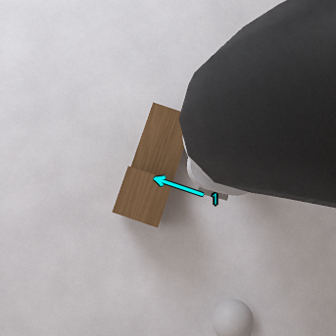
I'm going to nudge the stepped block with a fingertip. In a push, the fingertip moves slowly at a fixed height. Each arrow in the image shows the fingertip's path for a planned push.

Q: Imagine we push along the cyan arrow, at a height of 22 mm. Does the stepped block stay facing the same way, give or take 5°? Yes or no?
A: Yes
